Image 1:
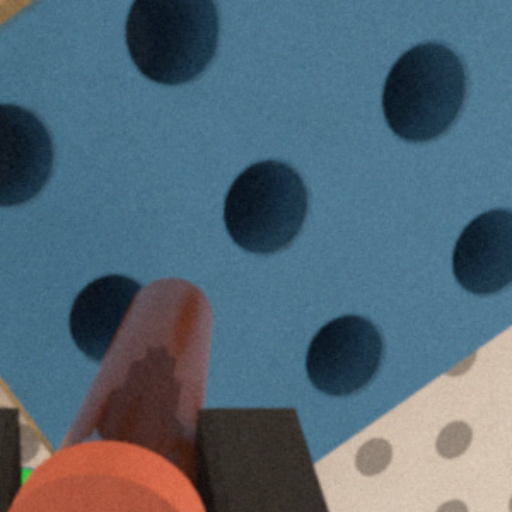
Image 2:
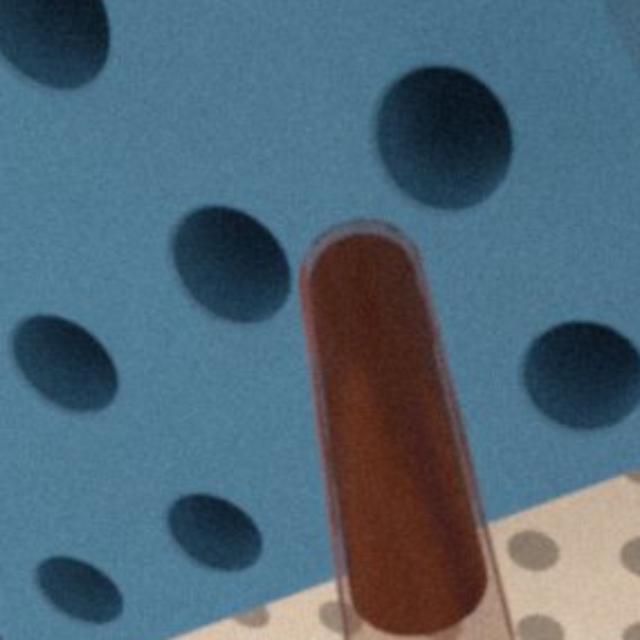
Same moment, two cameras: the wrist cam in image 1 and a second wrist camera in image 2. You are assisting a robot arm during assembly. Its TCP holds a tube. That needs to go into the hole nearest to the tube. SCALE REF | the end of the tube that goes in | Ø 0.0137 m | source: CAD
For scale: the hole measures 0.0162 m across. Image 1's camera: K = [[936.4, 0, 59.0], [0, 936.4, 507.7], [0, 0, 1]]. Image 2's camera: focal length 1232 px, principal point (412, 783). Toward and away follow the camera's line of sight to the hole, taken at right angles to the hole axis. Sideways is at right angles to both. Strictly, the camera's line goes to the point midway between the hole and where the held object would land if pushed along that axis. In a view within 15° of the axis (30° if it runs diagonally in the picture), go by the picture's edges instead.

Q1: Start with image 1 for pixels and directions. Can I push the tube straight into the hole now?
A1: Not yet. Swing the tube's rear end 21.4° right, pivoting on its tip. Shift the tube 4 mm left and 5 mm down in the image. Then slide it straight in.
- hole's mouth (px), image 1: (112, 320)
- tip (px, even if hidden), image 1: (170, 319)
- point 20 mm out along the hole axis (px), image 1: (143, 345)
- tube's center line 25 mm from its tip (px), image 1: (158, 359)
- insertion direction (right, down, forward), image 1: [-0.20, -0.39, 0.90]
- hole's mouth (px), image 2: (442, 144)
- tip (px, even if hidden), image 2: (361, 276)
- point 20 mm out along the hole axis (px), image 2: (398, 233)
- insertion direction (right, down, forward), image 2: [0.25, -0.77, 0.59]
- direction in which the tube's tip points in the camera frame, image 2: [-0.12, -0.78, 0.61]
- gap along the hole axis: 22 mm
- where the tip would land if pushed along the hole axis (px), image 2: (410, 179)
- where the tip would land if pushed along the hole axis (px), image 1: (133, 294)

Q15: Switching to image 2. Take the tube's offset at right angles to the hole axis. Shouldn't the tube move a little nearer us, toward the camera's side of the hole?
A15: Yes

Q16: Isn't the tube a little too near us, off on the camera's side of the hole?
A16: No
